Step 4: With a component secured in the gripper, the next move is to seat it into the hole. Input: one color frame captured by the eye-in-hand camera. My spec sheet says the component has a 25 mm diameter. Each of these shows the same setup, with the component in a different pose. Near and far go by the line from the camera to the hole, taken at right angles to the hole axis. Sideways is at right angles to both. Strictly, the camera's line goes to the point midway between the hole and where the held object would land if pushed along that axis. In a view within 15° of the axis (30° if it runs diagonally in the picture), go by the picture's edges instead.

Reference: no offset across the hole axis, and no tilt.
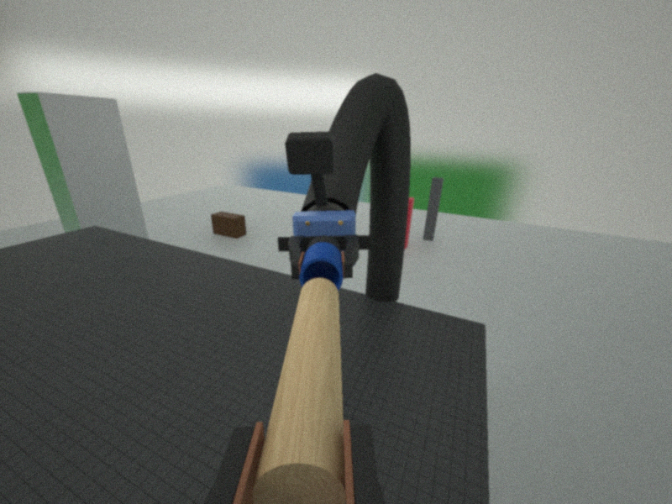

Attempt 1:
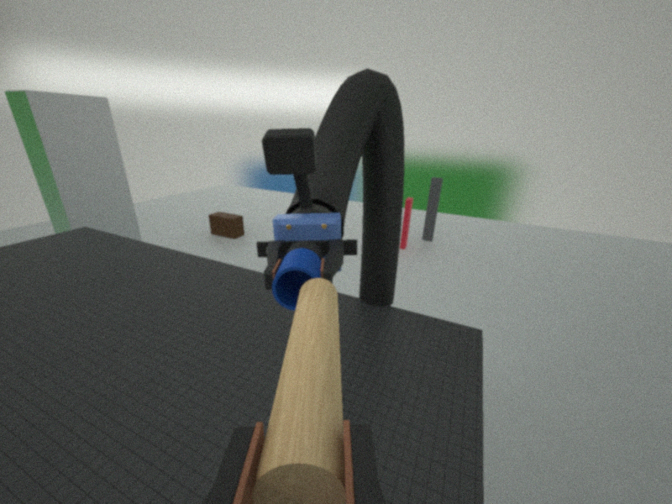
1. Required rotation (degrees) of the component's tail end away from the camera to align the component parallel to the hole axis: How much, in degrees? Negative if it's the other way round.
0
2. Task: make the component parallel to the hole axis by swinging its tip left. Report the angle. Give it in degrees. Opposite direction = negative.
0
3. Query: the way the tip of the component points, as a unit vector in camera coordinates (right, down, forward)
[-0.01, -0.31, 0.95]
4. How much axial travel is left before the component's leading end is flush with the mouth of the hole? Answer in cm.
0.74 cm

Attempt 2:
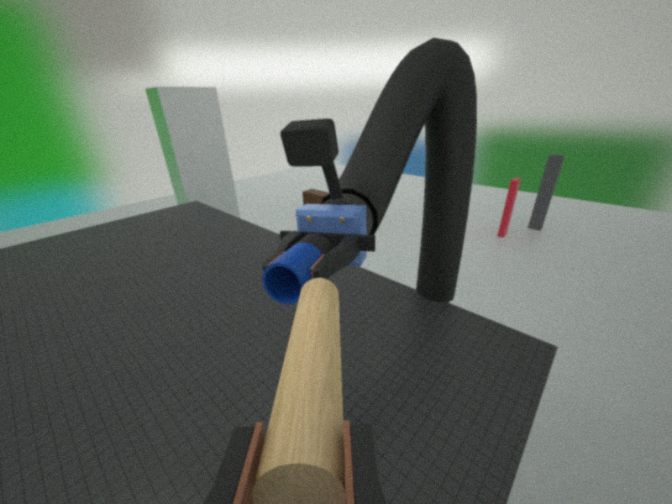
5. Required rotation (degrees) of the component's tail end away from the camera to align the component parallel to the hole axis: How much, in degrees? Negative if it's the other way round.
15
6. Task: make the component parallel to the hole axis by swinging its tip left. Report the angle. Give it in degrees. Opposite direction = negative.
-11
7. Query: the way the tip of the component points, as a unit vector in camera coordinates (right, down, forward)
[-0.01, -0.31, 0.95]
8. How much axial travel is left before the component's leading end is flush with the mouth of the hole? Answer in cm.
0.66 cm

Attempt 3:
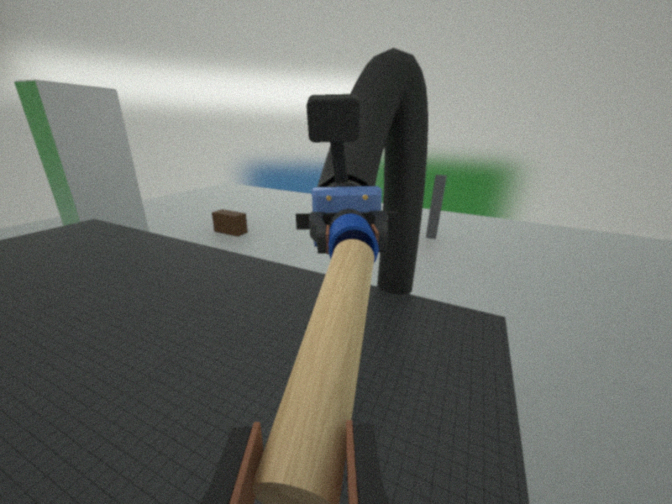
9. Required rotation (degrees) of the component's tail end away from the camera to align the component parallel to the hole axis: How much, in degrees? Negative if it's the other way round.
-13
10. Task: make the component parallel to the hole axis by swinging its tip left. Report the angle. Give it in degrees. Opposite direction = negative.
14
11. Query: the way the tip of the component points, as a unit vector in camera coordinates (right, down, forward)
[0.19, -0.55, 0.82]
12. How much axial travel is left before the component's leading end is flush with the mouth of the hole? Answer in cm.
1.30 cm

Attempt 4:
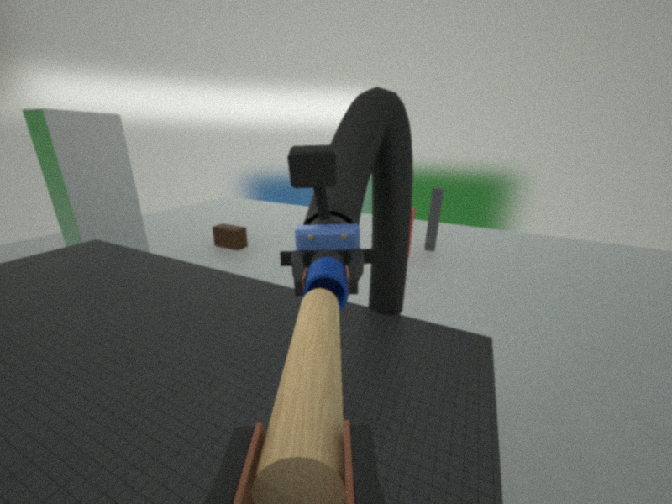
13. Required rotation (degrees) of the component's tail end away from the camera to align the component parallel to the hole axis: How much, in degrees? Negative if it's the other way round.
2
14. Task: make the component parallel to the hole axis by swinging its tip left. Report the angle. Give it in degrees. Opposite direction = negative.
0
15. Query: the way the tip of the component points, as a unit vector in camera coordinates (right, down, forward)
[-0.01, -0.24, 0.97]
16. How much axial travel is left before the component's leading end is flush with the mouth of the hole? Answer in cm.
1.83 cm

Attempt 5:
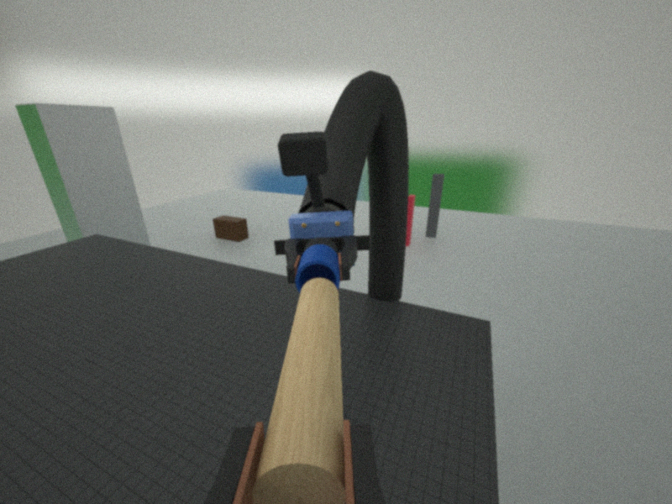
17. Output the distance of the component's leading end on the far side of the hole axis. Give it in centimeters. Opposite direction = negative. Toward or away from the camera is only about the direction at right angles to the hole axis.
-0.06
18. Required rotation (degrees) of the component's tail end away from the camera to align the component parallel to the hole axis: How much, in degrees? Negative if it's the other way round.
0
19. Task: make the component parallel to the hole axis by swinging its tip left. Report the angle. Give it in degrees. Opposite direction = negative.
0
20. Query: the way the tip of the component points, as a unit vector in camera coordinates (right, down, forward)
[-0.01, -0.31, 0.95]
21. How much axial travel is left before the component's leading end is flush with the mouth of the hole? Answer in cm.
2.34 cm

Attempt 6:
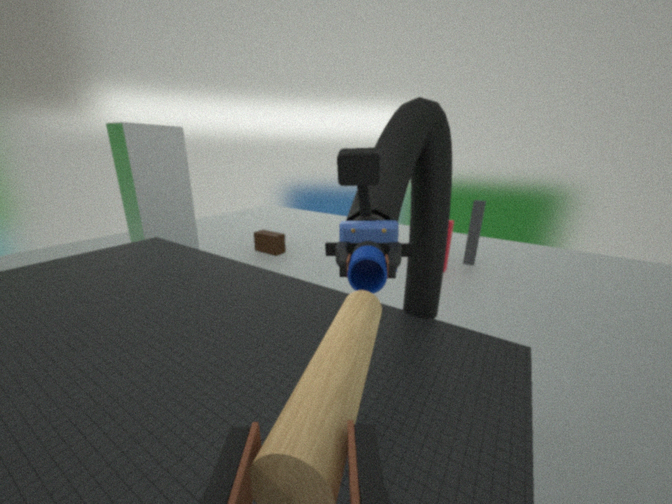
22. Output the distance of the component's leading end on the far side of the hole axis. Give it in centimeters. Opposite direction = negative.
0.51
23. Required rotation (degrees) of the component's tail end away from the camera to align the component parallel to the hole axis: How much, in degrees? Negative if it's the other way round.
0
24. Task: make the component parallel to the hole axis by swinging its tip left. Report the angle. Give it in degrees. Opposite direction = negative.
8
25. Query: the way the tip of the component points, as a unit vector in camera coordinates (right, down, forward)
[0.25, -0.23, 0.94]
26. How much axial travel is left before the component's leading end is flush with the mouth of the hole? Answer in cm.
Unclear at this size: roughly 3.70 to 6.30 cm. A closer look would settle it.
